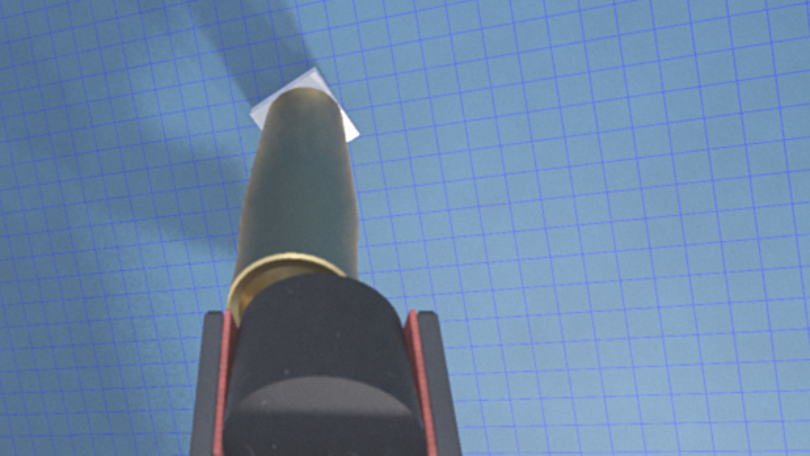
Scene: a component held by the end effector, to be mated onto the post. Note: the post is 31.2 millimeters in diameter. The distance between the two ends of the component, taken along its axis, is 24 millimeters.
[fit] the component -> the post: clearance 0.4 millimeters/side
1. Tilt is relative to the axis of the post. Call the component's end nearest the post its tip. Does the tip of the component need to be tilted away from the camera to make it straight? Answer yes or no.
yes
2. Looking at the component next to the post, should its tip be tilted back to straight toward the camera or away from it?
Its tip should be tilted back away from the camera.
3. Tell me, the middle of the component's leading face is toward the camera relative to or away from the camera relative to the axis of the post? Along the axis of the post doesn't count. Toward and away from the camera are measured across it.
Toward
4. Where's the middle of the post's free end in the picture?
[293, 314]
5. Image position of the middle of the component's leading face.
[320, 336]
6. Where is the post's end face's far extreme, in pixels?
[293, 367]
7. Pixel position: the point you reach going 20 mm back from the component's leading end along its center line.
[322, 427]
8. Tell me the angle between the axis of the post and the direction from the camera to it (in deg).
39°
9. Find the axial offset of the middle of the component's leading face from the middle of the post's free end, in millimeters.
8.0 mm
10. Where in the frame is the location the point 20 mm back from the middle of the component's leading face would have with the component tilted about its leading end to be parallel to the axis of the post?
[321, 419]
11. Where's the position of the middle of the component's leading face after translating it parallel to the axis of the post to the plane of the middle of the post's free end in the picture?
[319, 311]
